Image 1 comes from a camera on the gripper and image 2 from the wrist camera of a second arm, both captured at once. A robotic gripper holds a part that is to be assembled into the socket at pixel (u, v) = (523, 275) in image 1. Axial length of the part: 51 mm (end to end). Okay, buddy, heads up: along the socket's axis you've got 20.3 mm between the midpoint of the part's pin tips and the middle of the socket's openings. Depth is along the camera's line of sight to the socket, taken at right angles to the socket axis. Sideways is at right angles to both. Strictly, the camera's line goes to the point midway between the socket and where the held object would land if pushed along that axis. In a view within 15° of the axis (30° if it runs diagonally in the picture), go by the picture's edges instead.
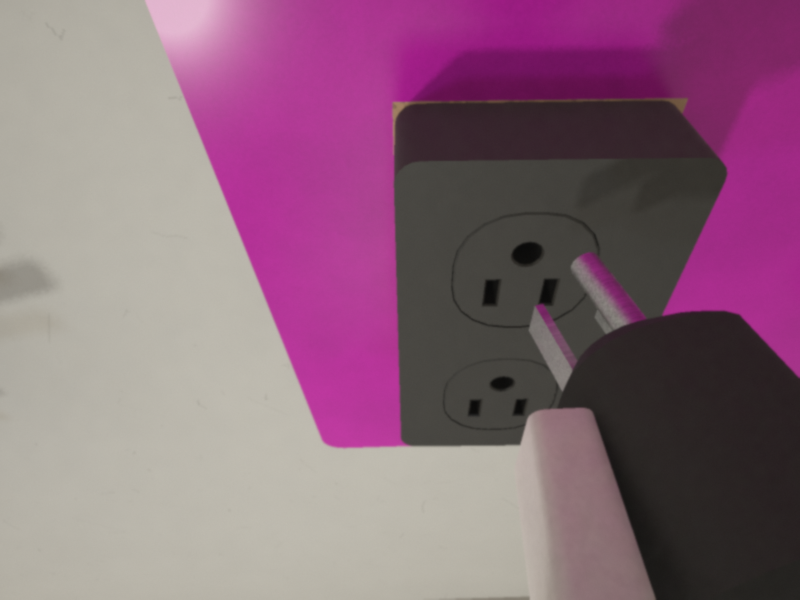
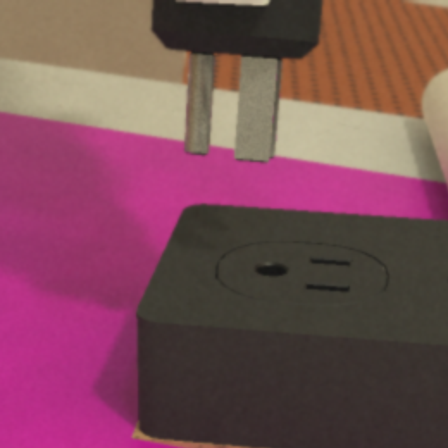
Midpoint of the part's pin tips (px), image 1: (575, 288)
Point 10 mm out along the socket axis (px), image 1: (531, 308)
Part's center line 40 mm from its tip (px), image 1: (733, 520)
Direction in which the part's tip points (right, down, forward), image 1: [-0.24, -0.69, 0.68]
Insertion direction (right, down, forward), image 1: [-0.01, -0.70, 0.72]
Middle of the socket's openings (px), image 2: (302, 271)
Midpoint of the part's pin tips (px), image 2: (227, 157)
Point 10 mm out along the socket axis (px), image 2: (305, 221)
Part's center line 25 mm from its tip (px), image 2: (237, 13)
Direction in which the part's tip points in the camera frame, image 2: [-0.07, 0.94, 0.32]
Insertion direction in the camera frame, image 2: [-0.03, 0.84, 0.53]
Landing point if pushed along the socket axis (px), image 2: (224, 259)
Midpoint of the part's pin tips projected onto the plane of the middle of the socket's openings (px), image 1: (550, 217)
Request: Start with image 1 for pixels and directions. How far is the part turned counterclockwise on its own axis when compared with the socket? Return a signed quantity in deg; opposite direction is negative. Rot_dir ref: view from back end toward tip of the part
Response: 0
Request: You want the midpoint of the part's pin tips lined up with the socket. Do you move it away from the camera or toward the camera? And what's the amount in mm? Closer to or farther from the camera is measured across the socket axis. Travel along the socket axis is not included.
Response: Away, 13 mm
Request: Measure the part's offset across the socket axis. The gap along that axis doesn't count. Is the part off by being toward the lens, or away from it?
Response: Toward the lens, 13 mm.
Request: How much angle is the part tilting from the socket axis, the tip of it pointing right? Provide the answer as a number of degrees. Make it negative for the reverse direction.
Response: -12
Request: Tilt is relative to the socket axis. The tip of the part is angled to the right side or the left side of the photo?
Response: It is angled to the left side.
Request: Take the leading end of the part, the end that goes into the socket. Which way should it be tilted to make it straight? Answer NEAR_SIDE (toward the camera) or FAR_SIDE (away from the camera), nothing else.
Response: FAR_SIDE
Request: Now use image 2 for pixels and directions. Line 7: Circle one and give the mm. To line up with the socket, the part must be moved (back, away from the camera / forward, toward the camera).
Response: Forward, toward the camera, 4 mm
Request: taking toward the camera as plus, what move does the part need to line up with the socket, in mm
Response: +4 mm
